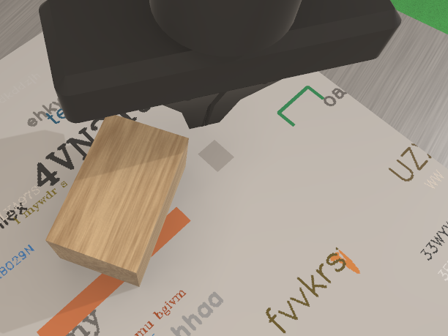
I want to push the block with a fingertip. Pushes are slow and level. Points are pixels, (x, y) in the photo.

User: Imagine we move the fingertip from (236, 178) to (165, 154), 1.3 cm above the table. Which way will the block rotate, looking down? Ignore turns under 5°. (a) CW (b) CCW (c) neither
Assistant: b

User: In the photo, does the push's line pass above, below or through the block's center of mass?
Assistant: Above it

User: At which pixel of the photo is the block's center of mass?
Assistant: (123, 199)
